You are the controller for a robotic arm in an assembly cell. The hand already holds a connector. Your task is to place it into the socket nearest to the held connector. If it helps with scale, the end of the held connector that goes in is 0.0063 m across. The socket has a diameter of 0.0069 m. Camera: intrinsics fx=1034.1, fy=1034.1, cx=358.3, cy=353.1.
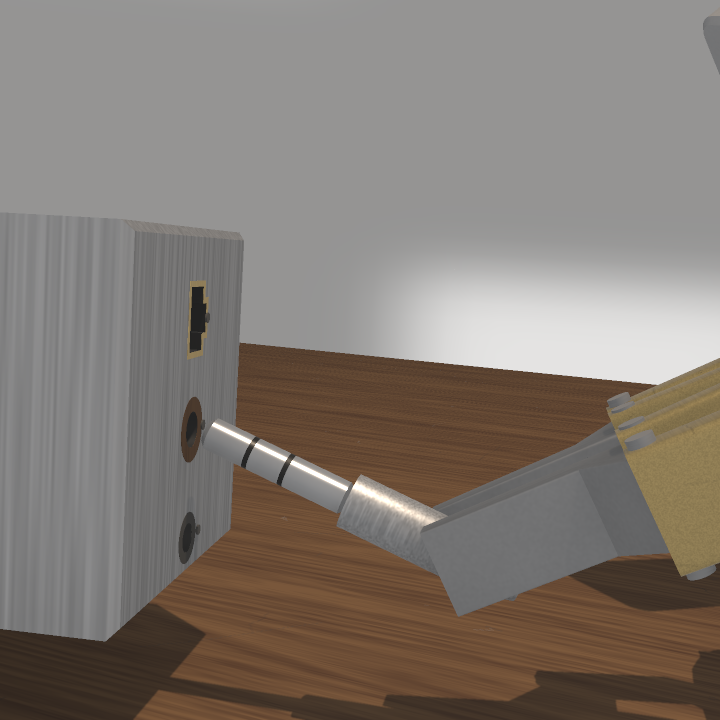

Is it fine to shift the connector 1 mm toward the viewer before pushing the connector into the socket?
No. That move goes the wrong way. Tilt the connector's tail end 20° toward the top of the picture and 2° toward the viewer, pivoting on its tip. Move the connector 1 mm away from the viewer. Then slide it straight in.
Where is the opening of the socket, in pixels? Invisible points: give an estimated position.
(191, 429)
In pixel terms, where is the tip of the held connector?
(207, 431)
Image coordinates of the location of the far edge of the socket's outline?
(197, 430)
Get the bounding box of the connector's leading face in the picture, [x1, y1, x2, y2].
[201, 420, 212, 442]
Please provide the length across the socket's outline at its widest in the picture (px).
36 px
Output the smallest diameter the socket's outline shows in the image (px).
11 px
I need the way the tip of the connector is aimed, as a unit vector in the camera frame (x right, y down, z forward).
[-0.90, -0.42, 0.13]
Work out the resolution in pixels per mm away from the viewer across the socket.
1.6
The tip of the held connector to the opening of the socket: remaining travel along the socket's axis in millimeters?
3 mm
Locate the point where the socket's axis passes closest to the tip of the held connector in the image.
(208, 431)
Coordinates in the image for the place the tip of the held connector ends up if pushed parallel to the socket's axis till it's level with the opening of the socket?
(190, 430)
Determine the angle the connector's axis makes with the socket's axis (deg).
20°
